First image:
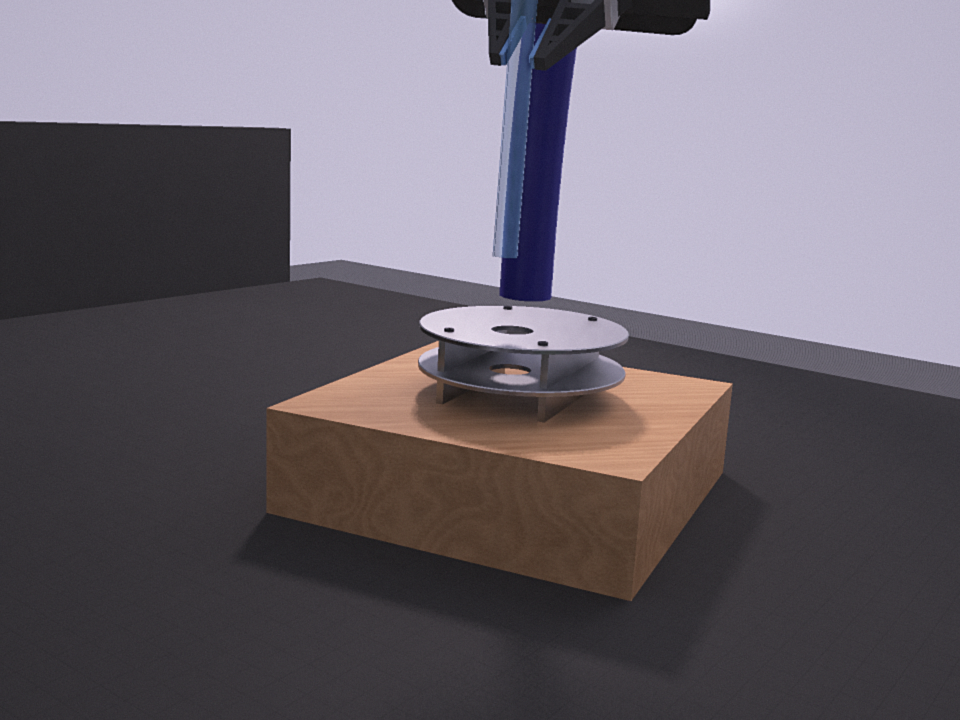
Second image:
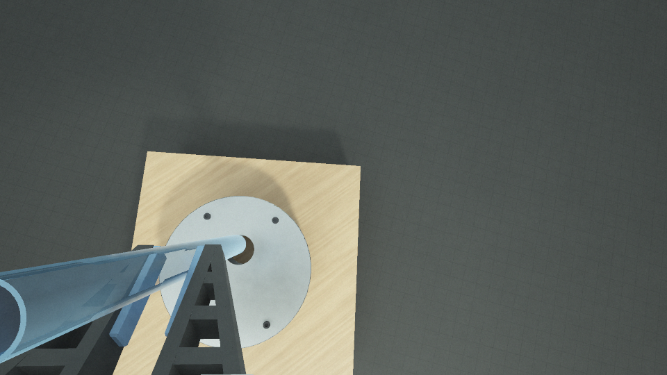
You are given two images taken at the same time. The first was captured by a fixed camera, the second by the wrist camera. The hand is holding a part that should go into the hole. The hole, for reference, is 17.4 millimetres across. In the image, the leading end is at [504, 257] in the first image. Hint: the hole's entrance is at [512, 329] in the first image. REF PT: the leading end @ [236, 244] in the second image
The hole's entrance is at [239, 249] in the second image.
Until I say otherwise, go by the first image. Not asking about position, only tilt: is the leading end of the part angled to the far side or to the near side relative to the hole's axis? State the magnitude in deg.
Near side, 4°
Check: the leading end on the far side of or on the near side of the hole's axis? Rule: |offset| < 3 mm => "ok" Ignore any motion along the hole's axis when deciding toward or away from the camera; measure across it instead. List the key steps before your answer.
Leading end at [504, 257], hole at [512, 329]
Gap along the axis ≈ 29.8 mm
Pushed straight in, it lands at [500, 329]
Its miss has a component of 0.5 px to the near side
Scale that way ≈ 0.51 px/mm
Offset = 0.5 / 0.51 = 1.0 mm
Answer: ok
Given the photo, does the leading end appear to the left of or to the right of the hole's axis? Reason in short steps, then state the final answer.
Leading end at [504, 257], hole at [512, 329]
Gap along the axis ≈ 29.8 mm
Pushed straight in, it lands at [500, 329]
Its miss has a component of 11.7 px left
Scale that way ≈ 2.46 px/mm
Offset = 11.7 / 2.46 = 4.8 mm
Answer: Left
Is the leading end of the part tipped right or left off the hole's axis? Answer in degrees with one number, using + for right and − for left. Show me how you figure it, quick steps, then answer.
Leading end at [504, 257]
50 mm back along its center line: [514, 129]
If it were straight, that would be at [511, 128]
The difference has a component of 2.7 px right
At about 2.56 px/mm, that's 2.7 / 2.56 = 1.1 mm
Its back end leans asin(1.1 / 50) = 1° that way, so its leading end points left
Answer: -1
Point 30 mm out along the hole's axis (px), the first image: [516, 256]
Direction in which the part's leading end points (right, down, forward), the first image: [-0.07, 0.98, 0.16]
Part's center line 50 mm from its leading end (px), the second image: [207, 253]
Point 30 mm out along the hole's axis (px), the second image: [227, 249]
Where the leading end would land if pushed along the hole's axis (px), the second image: [246, 245]
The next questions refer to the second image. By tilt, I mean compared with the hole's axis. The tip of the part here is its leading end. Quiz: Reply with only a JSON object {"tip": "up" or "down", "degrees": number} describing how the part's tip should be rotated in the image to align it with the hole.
{"tip": "down", "degrees": 4}
